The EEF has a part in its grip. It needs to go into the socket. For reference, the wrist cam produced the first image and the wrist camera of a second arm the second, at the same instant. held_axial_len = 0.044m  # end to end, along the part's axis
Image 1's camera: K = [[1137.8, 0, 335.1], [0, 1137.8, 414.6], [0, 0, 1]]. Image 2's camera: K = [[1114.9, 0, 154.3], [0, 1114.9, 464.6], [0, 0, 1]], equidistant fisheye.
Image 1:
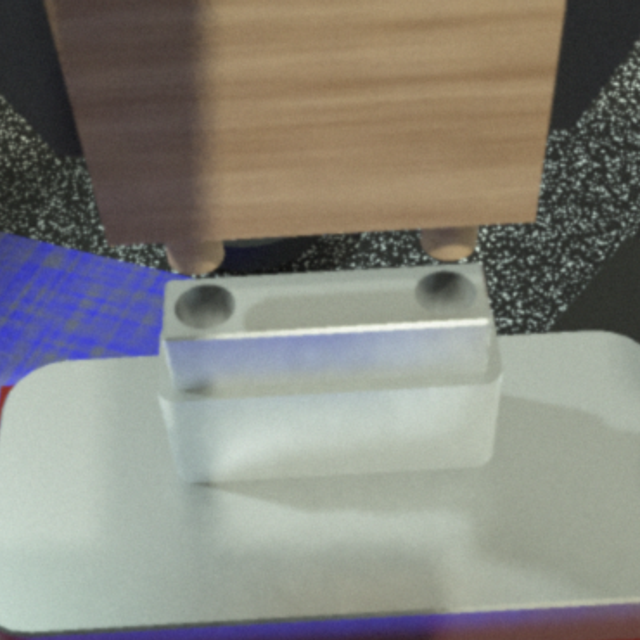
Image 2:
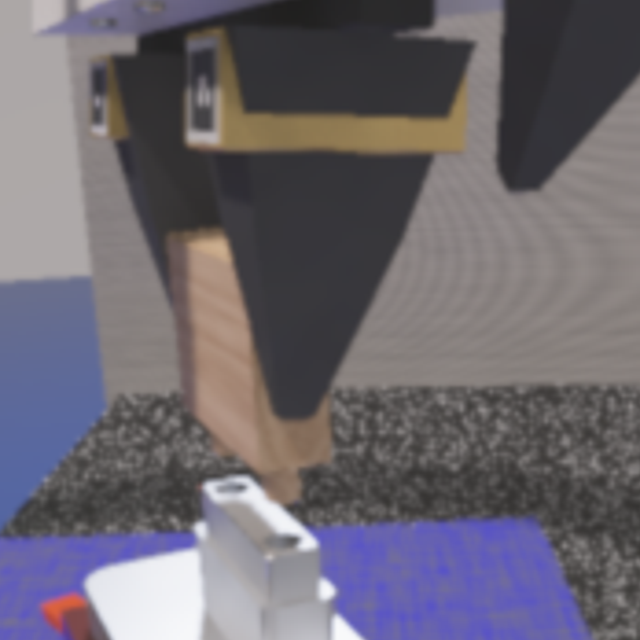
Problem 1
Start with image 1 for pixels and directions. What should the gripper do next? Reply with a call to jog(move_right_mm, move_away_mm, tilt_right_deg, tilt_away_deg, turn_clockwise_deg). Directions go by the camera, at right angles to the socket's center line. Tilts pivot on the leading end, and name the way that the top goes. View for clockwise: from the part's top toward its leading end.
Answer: jog(0.0, 0.0, 0, 0, 0)
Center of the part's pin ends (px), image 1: (322, 251)
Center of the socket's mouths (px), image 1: (325, 299)
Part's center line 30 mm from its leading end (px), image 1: (309, 26)
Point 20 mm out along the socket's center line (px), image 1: (318, 172)
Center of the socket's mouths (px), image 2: (256, 512)
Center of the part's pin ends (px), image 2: (253, 474)
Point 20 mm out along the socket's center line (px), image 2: (249, 414)
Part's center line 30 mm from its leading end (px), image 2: (242, 320)
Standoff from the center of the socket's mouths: 8.0 mm
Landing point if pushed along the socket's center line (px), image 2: (256, 512)
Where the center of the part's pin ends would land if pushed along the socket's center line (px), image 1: (325, 299)

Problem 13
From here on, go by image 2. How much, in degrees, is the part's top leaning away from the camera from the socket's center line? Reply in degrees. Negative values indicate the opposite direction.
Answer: 0
